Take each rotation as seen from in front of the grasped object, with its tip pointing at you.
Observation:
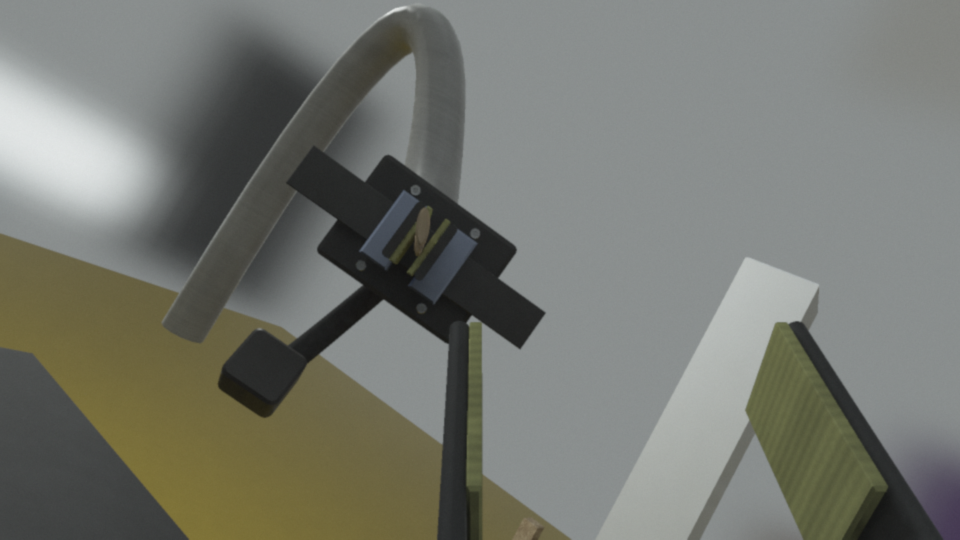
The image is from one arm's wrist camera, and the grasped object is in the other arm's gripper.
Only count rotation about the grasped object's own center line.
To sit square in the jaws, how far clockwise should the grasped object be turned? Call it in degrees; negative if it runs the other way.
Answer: 29
